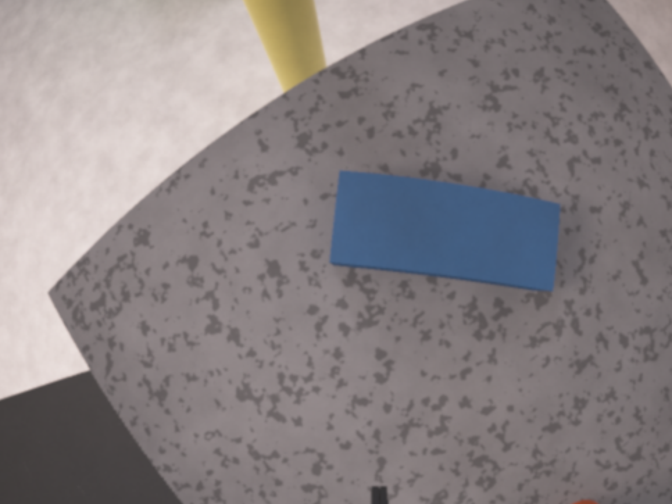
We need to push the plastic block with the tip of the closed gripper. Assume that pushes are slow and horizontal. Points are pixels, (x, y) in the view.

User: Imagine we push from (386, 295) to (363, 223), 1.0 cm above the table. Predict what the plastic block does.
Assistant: It slides, and turns clockwise by about 25° (seen from above).

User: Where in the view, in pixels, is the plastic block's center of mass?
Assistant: (446, 232)

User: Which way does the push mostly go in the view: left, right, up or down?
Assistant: up
